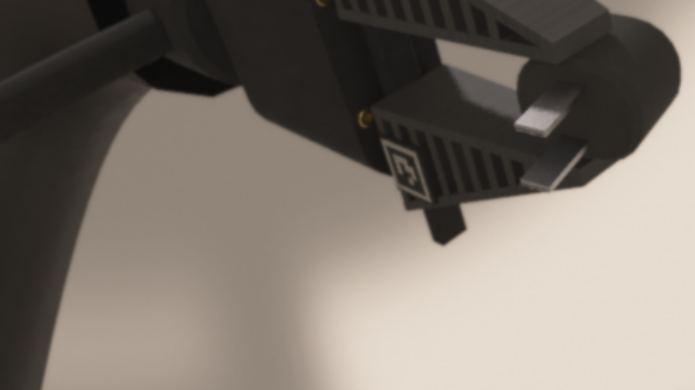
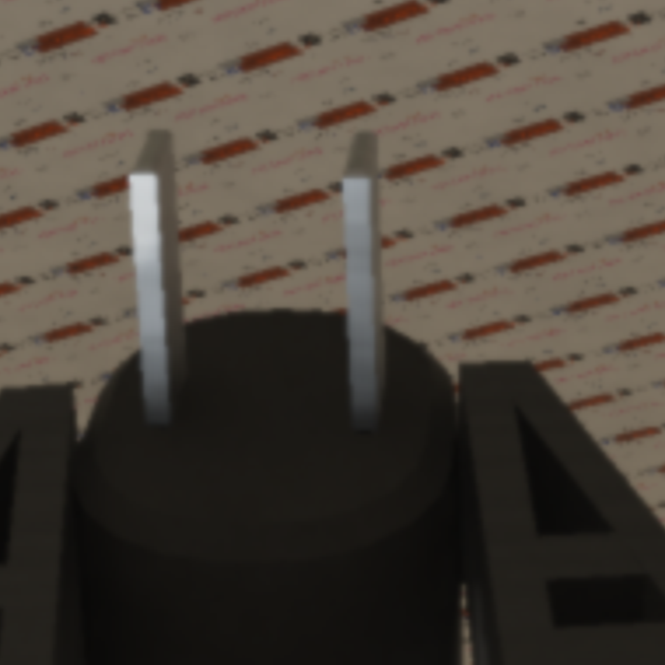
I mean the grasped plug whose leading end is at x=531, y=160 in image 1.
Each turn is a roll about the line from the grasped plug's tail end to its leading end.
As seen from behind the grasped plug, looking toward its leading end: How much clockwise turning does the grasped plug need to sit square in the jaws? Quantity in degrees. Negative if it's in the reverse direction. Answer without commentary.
+8
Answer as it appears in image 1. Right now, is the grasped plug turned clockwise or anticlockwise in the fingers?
Clockwise
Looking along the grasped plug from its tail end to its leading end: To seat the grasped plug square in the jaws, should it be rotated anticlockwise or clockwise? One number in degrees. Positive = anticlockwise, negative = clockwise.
-8
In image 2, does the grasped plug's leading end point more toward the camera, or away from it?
Toward
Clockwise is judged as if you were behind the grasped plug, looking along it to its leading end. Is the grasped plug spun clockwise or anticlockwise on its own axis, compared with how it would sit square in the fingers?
Anticlockwise
